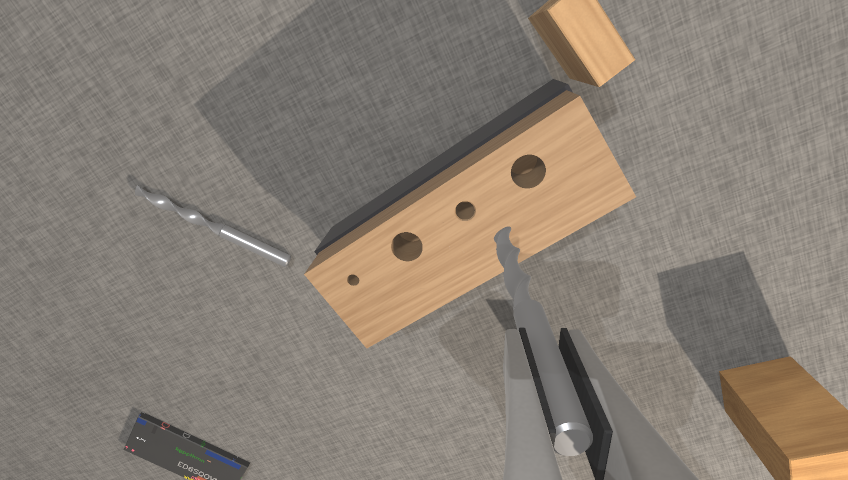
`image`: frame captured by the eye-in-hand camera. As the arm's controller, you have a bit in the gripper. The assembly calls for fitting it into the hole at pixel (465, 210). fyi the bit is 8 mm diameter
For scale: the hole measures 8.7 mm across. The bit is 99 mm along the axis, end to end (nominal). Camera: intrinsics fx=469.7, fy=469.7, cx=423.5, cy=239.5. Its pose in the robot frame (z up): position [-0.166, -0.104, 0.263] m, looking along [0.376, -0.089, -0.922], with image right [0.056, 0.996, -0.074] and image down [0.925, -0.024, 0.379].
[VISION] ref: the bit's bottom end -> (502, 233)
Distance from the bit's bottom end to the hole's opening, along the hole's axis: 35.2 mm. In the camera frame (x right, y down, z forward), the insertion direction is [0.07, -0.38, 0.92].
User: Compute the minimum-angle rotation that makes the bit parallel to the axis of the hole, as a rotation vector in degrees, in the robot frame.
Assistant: [3, -1, 0]

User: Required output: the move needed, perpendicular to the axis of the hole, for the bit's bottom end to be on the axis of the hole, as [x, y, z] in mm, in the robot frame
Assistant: [2.5, -13.7, 0.0]

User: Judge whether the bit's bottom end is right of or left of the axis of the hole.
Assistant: Right

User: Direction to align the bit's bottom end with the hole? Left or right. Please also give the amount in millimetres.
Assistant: Left, 13.9 mm

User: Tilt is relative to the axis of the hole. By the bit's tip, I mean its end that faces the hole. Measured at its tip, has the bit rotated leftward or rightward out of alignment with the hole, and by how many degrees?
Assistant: Leftward, 2°

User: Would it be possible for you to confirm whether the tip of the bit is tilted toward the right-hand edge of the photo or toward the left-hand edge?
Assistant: It is tilted toward the left-hand edge.

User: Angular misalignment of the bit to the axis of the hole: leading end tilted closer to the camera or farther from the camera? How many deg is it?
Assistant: Closer, 1 degree

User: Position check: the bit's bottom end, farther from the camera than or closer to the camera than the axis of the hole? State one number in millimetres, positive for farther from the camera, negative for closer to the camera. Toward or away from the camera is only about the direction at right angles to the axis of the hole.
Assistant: -1.2

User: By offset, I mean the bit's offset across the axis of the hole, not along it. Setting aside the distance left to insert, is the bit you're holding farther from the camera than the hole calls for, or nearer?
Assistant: Nearer

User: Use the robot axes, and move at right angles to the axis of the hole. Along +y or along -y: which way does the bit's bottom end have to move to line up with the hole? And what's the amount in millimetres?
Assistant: -y, 13.7 mm

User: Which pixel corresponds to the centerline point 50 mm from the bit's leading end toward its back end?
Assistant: (525, 302)

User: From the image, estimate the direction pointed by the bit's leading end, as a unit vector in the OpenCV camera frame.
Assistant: [0.03, -0.39, 0.92]

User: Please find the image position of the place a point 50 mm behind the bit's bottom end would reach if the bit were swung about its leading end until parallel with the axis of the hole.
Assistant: (517, 301)

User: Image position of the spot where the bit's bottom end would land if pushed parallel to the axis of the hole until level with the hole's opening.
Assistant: (496, 204)
